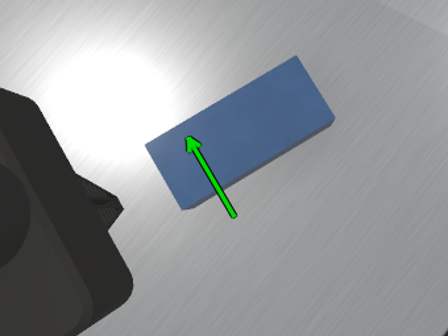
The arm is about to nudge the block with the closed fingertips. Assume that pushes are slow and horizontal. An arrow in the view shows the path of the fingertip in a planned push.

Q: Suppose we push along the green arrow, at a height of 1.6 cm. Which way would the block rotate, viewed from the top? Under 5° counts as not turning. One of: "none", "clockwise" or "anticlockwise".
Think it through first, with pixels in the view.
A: The push goes from (234, 215) to (188, 138).
In the view, it goes mostly up.
The center of mass is at (243, 134).
The push's line passes left of the center of mass.
Pushing up, left of the center of mass, turns it clockwise.
Answer: clockwise
